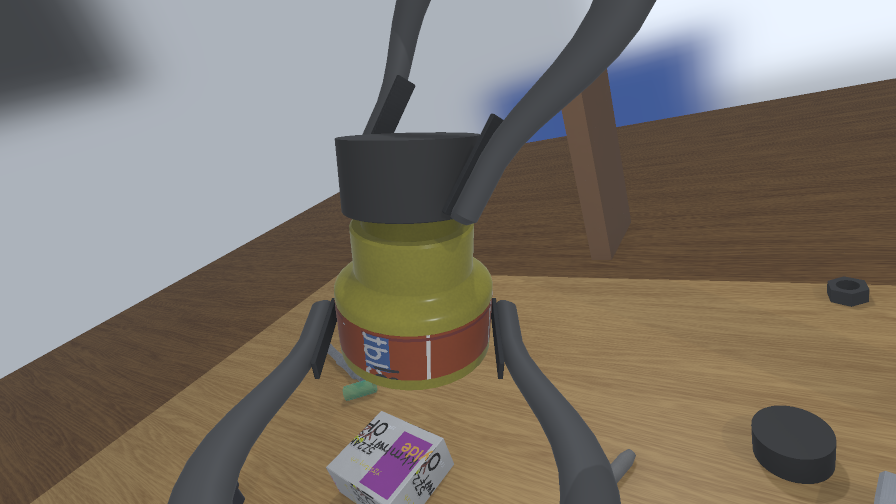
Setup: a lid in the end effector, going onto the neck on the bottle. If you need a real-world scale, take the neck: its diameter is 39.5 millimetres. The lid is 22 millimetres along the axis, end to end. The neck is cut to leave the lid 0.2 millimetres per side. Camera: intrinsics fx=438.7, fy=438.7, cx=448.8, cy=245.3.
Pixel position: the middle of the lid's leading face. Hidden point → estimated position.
[411, 207]

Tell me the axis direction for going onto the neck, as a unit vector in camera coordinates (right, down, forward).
[-0.01, 0.90, 0.44]

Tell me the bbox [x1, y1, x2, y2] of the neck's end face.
[351, 199, 471, 246]

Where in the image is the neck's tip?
[412, 220]

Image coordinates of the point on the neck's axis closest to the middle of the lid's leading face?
[411, 207]

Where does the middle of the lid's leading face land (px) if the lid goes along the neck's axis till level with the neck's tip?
[412, 220]

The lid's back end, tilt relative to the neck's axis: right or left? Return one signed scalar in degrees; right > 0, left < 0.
-1

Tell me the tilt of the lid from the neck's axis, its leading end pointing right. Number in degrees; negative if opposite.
1

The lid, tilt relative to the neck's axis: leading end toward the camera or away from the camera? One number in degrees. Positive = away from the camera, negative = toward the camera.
-9

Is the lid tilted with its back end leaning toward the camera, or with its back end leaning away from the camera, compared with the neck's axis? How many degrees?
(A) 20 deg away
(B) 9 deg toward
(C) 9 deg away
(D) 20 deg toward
C

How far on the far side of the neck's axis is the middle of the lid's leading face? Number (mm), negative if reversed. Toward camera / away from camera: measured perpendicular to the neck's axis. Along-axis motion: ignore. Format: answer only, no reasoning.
0

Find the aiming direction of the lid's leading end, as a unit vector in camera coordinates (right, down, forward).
[0.02, 0.96, 0.29]

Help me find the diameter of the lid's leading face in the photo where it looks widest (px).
138 px

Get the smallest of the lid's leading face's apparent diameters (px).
29 px

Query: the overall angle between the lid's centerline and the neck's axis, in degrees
9 deg
